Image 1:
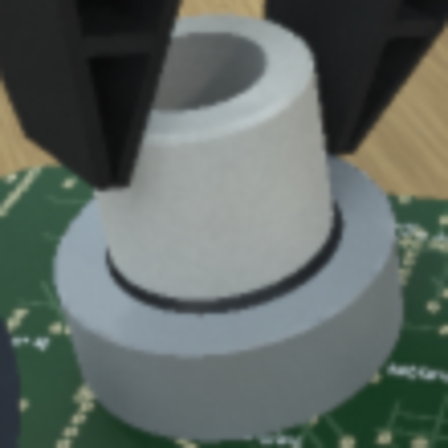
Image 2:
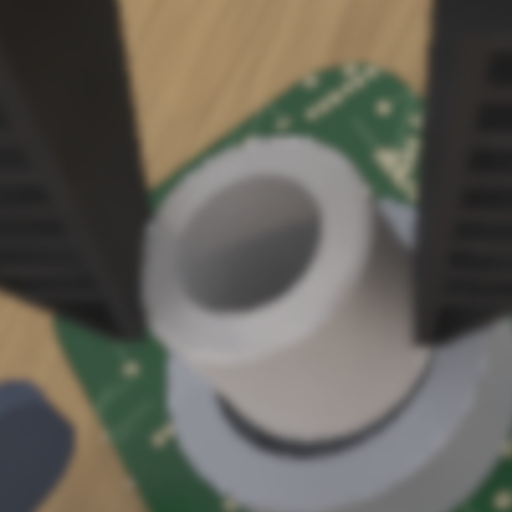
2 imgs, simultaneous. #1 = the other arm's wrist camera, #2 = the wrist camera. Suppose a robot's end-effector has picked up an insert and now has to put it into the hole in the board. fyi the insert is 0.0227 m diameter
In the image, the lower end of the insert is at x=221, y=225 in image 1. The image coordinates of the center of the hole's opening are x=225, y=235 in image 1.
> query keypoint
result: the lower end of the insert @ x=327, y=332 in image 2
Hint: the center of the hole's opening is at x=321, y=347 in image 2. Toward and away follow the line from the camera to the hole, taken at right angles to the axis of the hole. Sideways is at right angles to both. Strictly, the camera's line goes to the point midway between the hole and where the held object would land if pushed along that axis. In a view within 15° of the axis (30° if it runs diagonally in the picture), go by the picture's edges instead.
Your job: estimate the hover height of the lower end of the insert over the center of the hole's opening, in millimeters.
0.1 mm
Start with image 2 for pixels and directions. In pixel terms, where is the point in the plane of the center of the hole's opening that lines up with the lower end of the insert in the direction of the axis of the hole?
x=327, y=333
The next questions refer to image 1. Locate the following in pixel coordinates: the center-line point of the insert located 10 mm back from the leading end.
x=205, y=144
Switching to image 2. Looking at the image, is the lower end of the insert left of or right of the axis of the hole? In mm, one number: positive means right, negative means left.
1.4
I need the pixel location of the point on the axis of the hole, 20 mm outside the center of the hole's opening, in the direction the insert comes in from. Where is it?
x=233, y=251
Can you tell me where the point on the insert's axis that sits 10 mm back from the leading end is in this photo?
x=286, y=286
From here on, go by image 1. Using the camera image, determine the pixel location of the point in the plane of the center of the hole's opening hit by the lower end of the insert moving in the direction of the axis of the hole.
x=221, y=226
